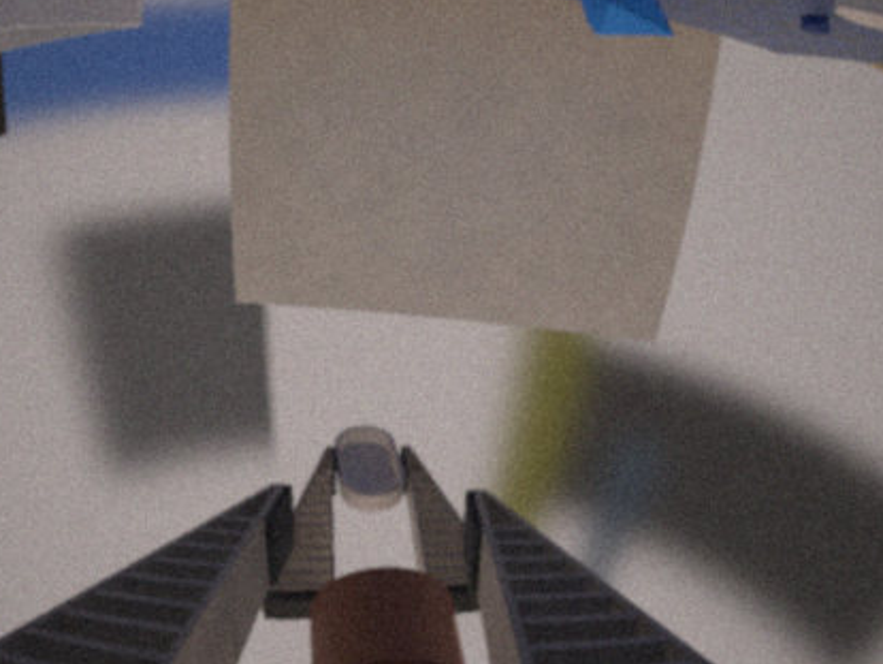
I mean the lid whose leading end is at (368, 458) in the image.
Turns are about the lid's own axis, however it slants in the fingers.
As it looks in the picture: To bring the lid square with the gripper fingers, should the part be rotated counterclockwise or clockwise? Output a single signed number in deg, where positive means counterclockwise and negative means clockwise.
-6
